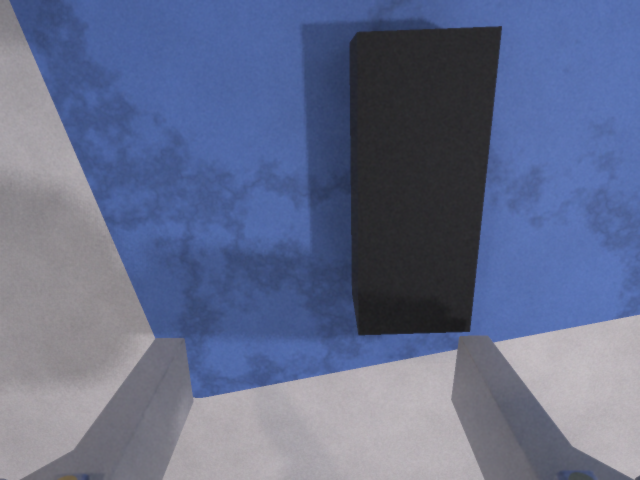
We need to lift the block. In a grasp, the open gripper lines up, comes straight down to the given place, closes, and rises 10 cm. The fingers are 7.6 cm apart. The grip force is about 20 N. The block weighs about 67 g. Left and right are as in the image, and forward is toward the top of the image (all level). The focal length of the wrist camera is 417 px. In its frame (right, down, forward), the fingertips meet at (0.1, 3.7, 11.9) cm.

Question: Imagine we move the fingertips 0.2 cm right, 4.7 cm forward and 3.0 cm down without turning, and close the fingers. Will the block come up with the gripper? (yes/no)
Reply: no
